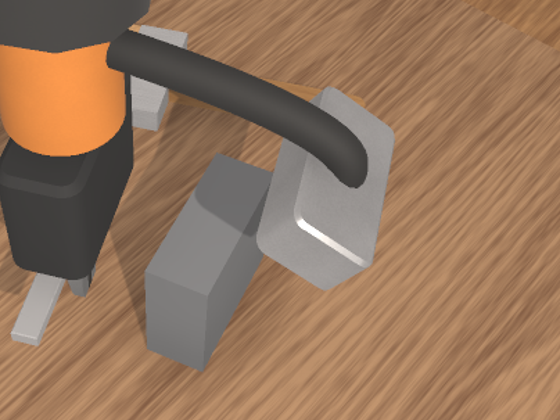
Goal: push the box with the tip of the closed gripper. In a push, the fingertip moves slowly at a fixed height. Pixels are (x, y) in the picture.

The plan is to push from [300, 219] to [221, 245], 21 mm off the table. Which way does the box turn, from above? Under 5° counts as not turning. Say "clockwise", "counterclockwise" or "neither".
counterclockwise
